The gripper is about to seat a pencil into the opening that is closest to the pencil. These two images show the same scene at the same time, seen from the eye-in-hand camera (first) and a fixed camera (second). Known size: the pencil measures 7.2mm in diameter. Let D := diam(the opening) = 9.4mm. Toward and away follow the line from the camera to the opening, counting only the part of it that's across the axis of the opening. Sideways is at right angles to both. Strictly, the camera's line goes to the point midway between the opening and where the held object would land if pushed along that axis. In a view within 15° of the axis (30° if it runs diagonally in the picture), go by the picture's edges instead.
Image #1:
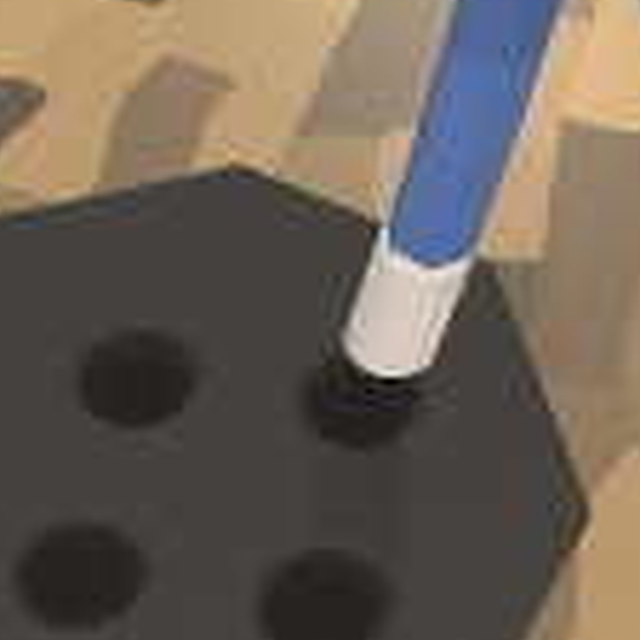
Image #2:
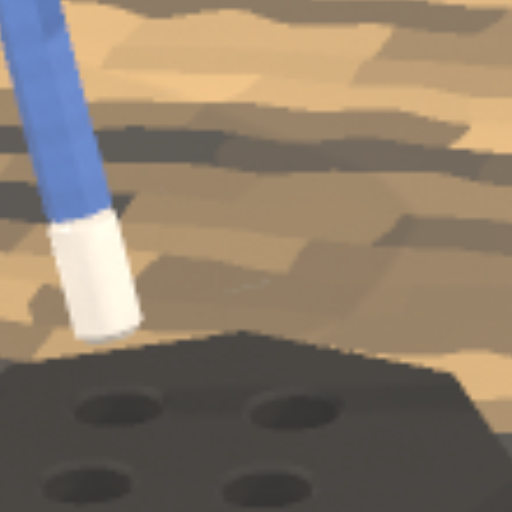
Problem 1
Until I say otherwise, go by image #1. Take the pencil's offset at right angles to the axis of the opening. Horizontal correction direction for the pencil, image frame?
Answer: left
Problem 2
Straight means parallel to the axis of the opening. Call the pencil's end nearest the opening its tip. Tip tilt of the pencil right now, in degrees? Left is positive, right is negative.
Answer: +7°
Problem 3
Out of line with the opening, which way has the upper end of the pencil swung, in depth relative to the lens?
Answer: Away from the lens
